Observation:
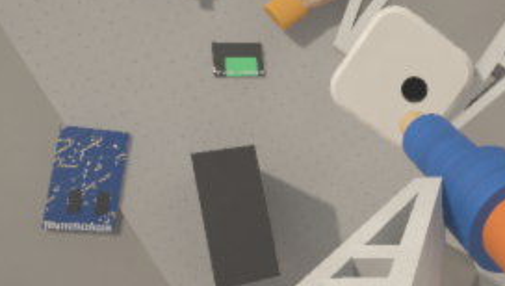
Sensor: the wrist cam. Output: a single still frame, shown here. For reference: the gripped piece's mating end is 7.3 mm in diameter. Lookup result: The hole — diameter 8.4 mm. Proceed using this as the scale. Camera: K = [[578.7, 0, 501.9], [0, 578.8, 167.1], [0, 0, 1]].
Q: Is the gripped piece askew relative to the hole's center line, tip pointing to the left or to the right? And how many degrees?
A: Left, 23.8°
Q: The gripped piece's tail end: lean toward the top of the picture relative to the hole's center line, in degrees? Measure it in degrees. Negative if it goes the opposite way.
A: -12.3
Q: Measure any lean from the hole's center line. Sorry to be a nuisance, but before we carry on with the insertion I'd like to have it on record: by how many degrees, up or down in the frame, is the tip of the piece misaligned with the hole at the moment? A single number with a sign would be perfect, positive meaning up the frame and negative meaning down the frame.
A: +12.3°
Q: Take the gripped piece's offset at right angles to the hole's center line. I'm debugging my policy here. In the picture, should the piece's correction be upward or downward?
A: Upward
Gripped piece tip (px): (412, 123)
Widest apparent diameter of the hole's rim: 27 px
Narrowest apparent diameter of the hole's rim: 27 px
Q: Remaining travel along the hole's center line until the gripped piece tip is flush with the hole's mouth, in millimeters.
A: Can't tell exactly when looking along the axis: about 24 to 43 mm. A look from the side would settle it.
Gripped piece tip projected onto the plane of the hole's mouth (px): (417, 101)
